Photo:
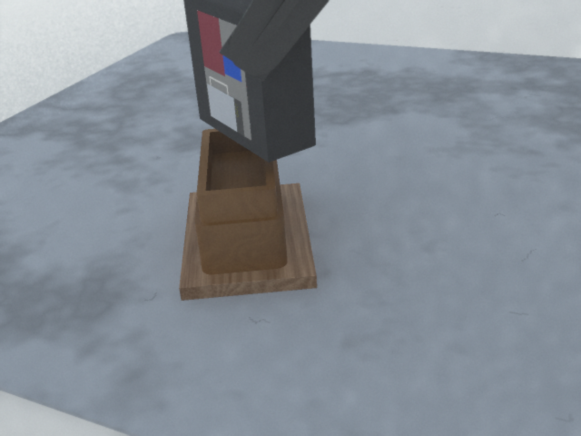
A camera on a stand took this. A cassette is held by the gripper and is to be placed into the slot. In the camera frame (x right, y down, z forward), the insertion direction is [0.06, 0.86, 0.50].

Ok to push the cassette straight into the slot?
Not yet. Turn the cassette 30° clockwise, as seen from its rear end. Shift the cassette 7.8 mm left and 3.4 mm closer to the camera. Then slide it straight in.
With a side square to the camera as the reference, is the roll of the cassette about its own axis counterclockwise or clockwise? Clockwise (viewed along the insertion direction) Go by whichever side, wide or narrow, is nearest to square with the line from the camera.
Counterclockwise
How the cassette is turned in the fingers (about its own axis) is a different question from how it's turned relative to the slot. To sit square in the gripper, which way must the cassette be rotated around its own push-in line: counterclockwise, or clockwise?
It must be rotated clockwise, by 30 degrees.
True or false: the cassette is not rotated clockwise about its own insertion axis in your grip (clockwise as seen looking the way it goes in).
True
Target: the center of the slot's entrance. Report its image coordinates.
(235, 156)
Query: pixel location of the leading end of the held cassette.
(255, 132)
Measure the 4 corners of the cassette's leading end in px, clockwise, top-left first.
(201, 120), (243, 107), (313, 146), (268, 162)
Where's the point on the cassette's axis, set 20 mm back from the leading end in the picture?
(250, 80)
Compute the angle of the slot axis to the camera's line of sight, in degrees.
65
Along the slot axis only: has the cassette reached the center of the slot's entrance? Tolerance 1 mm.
No
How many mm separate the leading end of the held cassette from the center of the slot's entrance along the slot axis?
7.2 mm
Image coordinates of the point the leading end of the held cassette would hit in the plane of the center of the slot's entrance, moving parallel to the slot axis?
(256, 150)
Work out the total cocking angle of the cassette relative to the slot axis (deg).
1
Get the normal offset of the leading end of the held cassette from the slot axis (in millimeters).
8.5
